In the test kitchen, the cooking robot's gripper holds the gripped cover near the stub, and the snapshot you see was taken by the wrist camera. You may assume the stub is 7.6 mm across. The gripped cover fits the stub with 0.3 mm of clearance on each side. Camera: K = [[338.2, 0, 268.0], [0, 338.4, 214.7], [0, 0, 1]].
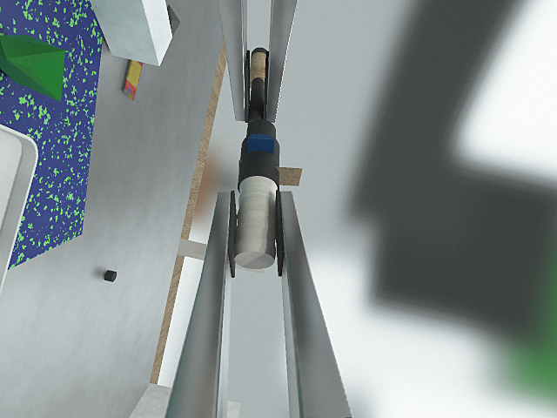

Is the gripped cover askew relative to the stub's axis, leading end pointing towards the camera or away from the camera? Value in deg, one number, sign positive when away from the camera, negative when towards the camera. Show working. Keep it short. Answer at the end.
If it were straight, the gripped cover would be seen about 37° from end-on
It's seen about 42° from end-on
Its rear end leans 42 - 37 = 5° away from the camera, so its leading end points towards the camera
=> -5
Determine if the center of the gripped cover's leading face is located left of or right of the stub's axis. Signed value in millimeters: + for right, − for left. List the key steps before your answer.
Leading end at (261, 130), stub at (255, 125)
Gap along the axis ≈ 5.9 mm
Pushed straight on, it lands at (261, 123)
Its miss has a component of 6.4 px right
Scale that way ≈ 2.01 px/mm
Offset = 6.4 / 2.01 = 3.2 mm
=> 3.2
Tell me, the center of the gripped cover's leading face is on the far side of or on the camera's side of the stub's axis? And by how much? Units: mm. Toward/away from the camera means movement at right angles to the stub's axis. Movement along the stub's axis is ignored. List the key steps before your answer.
Leading end at (261, 130), stub at (255, 125)
Gap along the axis ≈ 5.9 mm
Pushed straight on, it lands at (261, 123)
Its miss has a component of 2.3 px towards the camera
Scale that way ≈ 1.69 px/mm
Offset = 2.3 / 1.69 = 1.4 mm
=> 1.4 mm to the camera's side
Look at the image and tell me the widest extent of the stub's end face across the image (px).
15
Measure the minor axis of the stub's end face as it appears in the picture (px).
13
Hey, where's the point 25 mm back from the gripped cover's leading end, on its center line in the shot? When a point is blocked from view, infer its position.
(259, 169)
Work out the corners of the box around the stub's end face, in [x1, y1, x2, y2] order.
[247, 118, 262, 131]
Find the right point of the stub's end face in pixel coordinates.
(262, 125)
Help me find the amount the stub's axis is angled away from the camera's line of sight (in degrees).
36
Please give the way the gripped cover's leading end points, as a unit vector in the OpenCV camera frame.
[0.03, -0.83, 0.56]
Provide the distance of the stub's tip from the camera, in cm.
17.5 cm
